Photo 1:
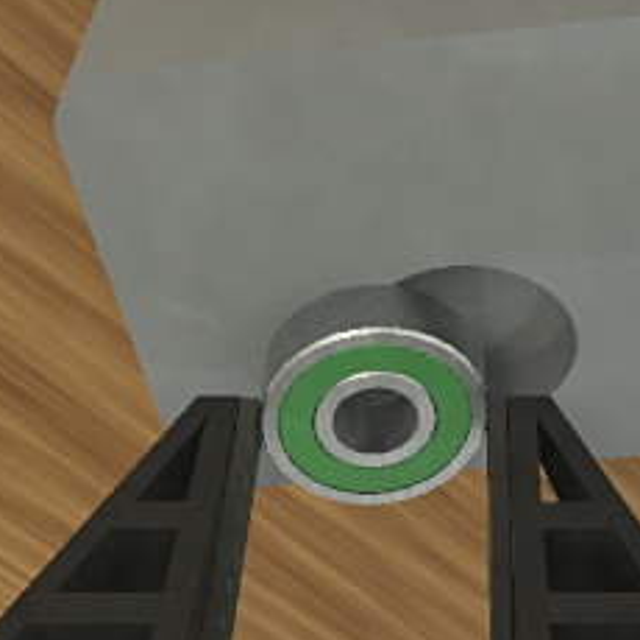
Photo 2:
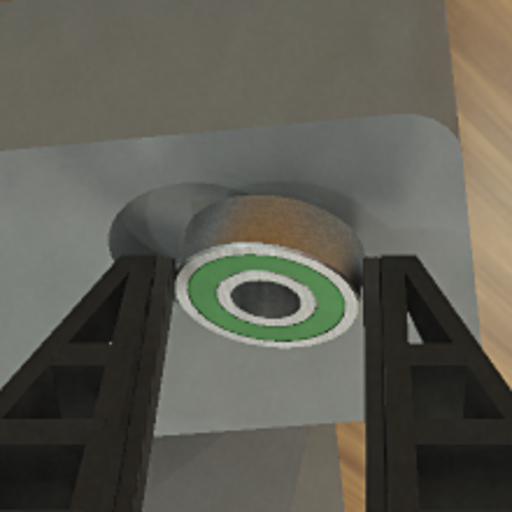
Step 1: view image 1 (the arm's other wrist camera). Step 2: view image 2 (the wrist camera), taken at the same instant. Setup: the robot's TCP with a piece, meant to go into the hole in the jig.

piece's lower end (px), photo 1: [373, 373]
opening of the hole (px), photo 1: [465, 346]
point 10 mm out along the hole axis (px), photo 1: [465, 431]
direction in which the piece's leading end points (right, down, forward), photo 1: [-0.10, -0.43, 0.90]
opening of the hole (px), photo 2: [200, 247]
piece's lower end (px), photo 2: [274, 250]
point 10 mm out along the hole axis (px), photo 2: [190, 318]
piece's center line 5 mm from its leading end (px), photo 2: [268, 288]
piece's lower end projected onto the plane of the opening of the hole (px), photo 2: [275, 237]
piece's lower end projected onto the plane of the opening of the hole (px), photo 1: [374, 358]
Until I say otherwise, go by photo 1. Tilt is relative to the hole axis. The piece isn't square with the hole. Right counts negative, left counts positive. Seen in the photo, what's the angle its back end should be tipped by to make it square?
5°
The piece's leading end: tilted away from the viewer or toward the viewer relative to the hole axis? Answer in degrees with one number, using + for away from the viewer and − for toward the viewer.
8
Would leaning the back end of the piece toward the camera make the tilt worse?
Yes
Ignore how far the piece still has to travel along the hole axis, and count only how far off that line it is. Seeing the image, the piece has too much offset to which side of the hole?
The left
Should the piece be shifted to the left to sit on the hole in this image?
No
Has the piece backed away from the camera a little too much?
Yes
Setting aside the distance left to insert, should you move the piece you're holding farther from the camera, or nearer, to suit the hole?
Nearer
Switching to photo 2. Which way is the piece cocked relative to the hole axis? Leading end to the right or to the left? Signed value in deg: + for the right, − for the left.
5
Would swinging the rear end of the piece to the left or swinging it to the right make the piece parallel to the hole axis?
right
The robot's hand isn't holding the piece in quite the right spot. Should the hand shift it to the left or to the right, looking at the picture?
It should shift it to the left.
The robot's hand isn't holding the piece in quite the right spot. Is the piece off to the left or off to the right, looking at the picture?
It's off to the right.
